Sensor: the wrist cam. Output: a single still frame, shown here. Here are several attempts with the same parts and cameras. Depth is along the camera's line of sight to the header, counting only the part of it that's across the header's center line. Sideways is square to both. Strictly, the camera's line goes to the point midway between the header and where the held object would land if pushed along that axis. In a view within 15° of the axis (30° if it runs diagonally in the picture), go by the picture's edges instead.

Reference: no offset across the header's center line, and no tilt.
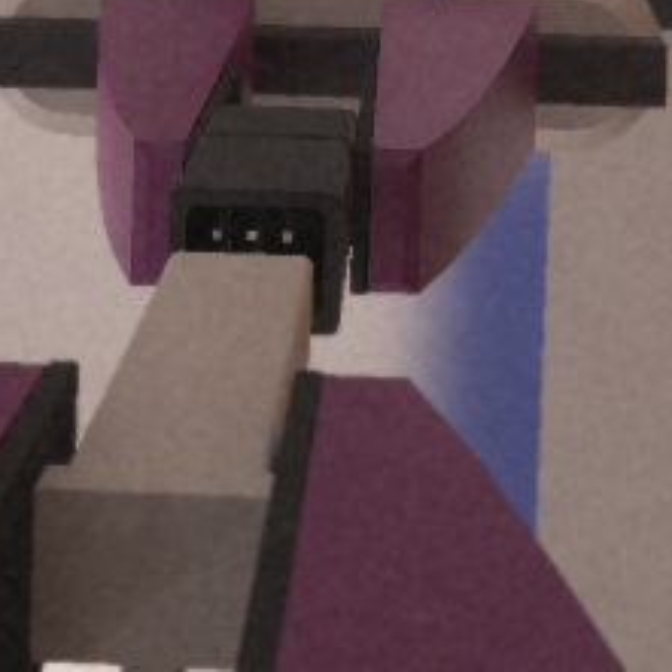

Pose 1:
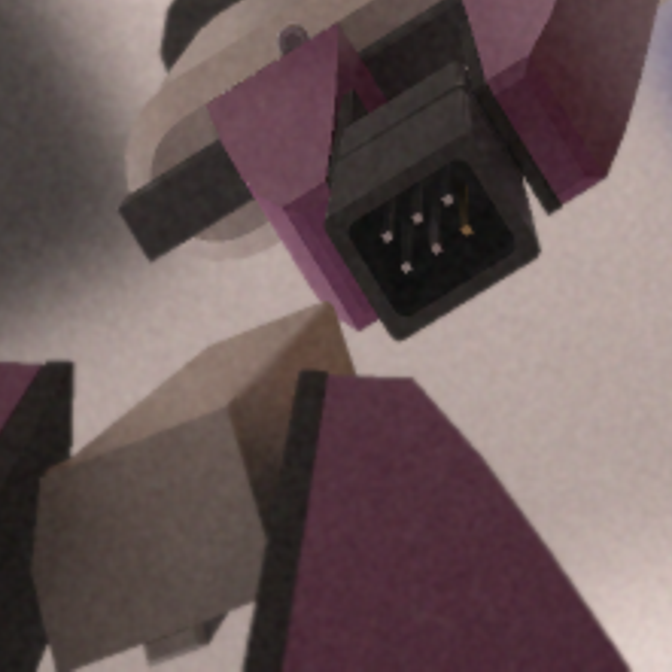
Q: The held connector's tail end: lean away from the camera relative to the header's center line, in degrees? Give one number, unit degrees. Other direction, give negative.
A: -13
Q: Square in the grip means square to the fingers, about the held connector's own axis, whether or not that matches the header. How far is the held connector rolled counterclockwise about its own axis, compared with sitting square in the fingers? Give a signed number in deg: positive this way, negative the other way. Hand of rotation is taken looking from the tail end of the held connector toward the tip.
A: 23
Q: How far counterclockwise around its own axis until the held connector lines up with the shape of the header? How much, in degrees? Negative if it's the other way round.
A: 10
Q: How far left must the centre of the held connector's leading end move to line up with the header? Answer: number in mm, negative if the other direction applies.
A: -10.5
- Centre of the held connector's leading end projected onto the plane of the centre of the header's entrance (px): (295, 326)

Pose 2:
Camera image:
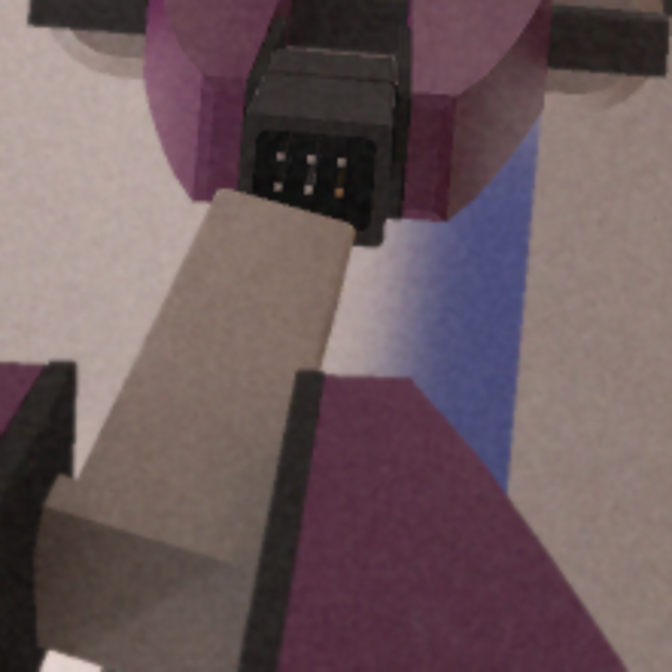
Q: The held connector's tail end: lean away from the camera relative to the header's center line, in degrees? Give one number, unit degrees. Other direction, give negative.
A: 13
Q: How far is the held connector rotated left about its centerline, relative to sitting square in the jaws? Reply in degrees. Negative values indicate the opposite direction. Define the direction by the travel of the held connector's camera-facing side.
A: -11
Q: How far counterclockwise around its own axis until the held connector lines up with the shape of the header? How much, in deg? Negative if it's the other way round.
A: 9
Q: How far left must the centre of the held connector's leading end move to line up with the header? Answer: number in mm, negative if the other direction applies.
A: -1.5
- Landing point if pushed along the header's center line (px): (306, 140)

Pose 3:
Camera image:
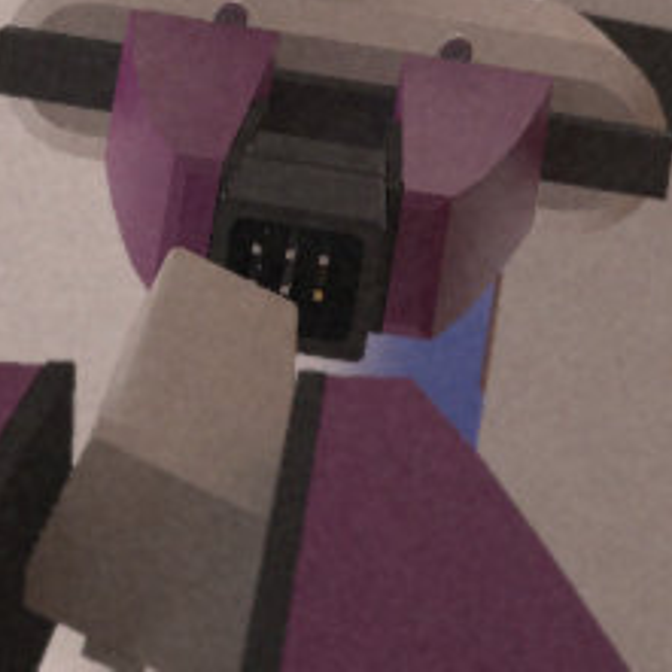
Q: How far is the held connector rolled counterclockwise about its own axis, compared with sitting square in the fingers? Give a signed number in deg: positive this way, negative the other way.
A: -25
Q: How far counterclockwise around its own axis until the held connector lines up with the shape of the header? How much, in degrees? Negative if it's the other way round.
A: 18
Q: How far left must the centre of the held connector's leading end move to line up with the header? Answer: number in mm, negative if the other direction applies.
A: -5.0
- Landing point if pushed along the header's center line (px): (233, 270)

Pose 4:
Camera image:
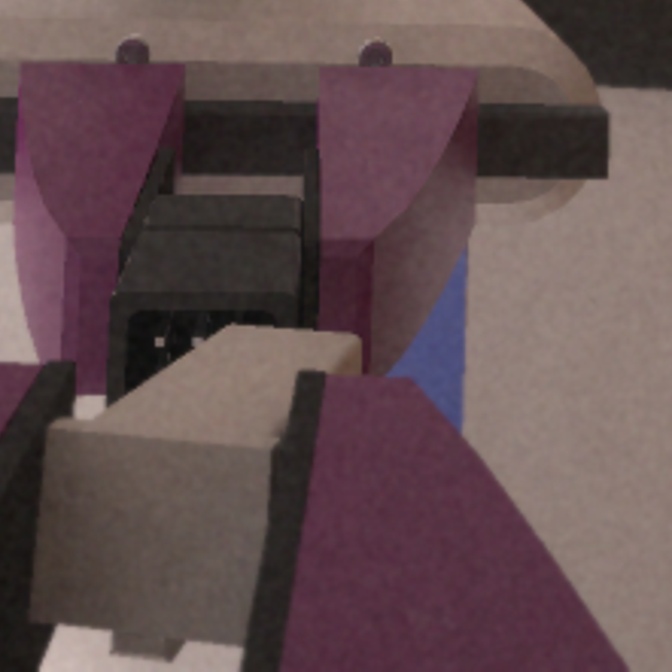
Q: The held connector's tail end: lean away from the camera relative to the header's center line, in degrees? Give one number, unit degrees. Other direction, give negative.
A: -11
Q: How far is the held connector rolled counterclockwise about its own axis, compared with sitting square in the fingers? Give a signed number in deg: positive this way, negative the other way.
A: 0
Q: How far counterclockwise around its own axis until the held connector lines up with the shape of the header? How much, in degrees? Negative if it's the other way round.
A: 0
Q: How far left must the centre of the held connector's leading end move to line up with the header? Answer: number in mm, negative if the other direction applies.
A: 7.0
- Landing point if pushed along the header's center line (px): (290, 369)

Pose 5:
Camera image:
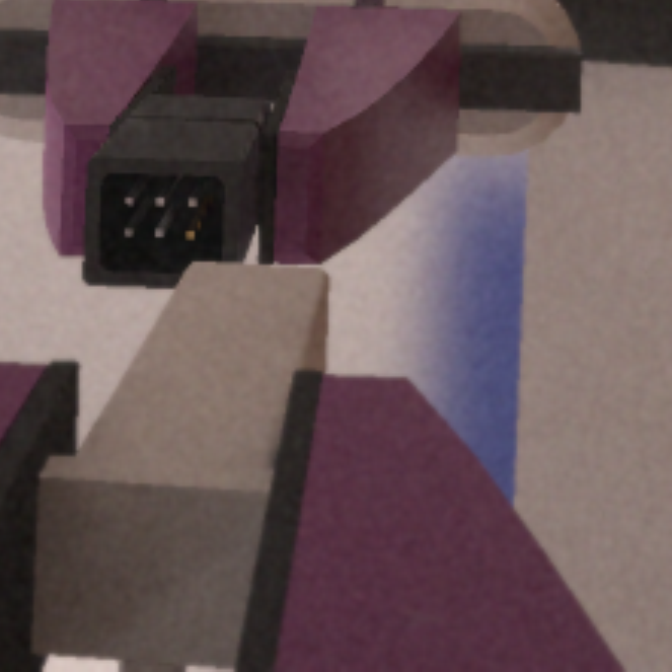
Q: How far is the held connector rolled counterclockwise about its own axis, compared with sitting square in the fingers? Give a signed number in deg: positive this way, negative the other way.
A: 0
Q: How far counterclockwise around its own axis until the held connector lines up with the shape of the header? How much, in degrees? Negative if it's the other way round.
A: 0
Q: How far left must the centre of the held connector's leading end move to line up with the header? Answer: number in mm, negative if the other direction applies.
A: 10.7
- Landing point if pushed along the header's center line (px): (286, 222)

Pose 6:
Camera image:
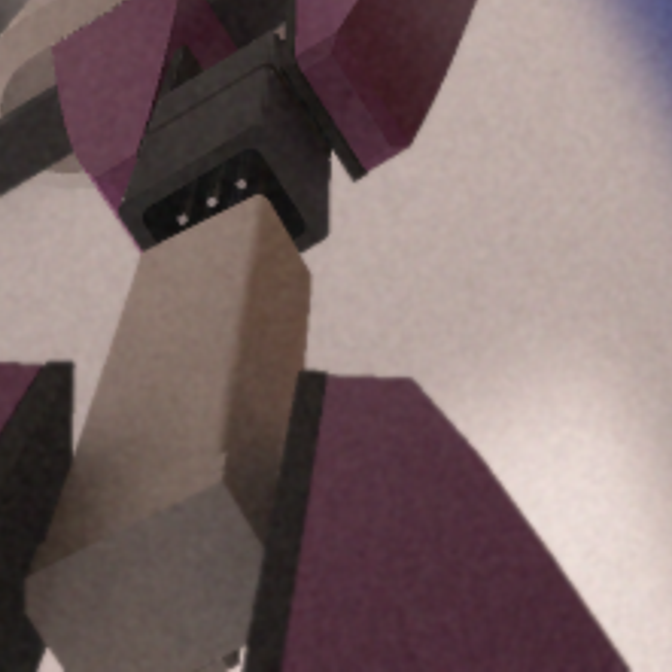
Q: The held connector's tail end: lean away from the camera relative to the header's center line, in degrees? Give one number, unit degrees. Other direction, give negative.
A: 3
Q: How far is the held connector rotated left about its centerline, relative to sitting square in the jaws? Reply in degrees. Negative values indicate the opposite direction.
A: 29
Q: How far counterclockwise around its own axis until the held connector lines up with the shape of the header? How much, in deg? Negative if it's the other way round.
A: 3
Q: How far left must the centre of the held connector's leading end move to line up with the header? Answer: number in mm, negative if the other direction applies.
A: 0.9
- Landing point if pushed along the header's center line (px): (238, 200)
